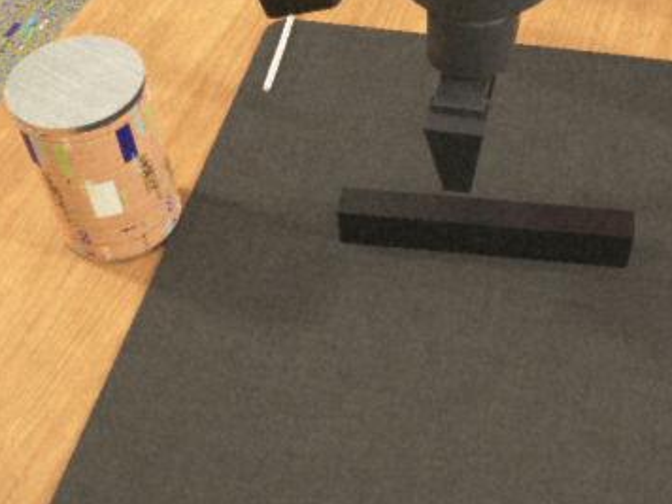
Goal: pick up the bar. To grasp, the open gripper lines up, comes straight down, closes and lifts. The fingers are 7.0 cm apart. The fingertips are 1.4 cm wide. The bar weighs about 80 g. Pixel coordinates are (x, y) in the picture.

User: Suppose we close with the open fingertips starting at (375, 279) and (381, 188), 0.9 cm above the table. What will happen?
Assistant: It's held firmly, and lifts cleanly.
